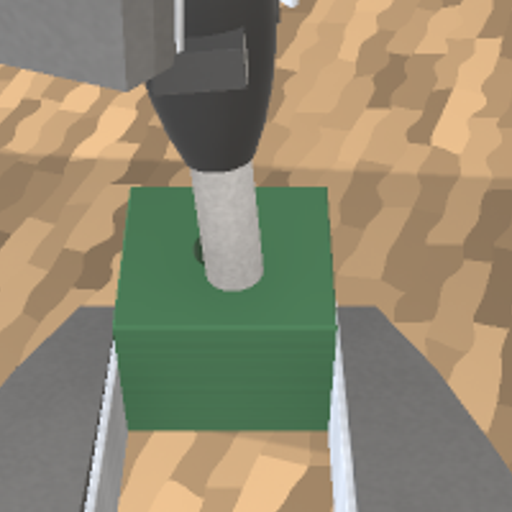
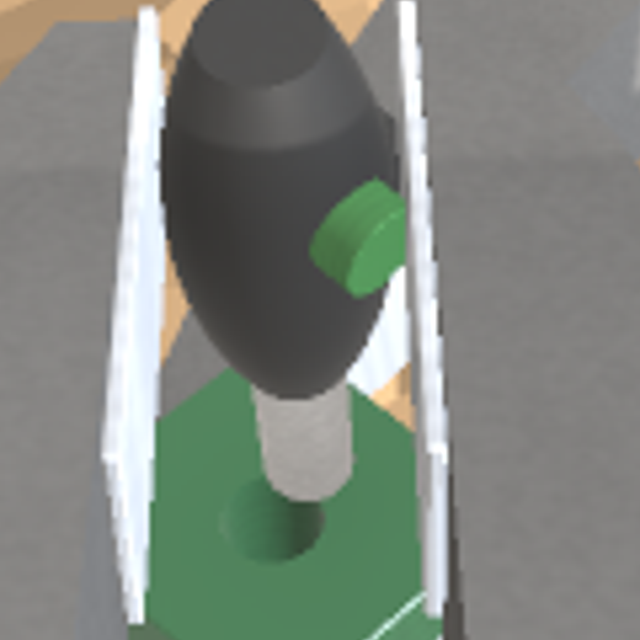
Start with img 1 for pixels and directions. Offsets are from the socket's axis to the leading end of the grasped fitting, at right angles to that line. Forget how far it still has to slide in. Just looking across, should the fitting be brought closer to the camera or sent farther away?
farther away
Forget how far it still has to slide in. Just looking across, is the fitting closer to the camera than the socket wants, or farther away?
closer
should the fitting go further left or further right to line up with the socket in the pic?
further left
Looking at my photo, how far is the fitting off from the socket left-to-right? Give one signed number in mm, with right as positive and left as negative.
+1.0 mm
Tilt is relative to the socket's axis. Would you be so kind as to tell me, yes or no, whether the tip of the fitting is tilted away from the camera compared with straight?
No
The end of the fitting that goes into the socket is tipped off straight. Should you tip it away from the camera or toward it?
away
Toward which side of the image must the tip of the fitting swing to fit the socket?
Left
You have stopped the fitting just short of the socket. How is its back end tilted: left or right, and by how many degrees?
Left, 5°
